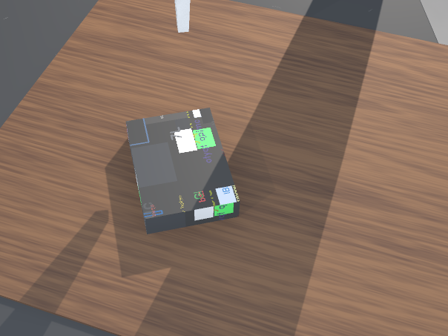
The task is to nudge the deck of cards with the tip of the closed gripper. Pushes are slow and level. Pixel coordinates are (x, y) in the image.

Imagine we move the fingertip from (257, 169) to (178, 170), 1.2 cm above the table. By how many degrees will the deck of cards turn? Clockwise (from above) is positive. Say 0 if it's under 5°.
10
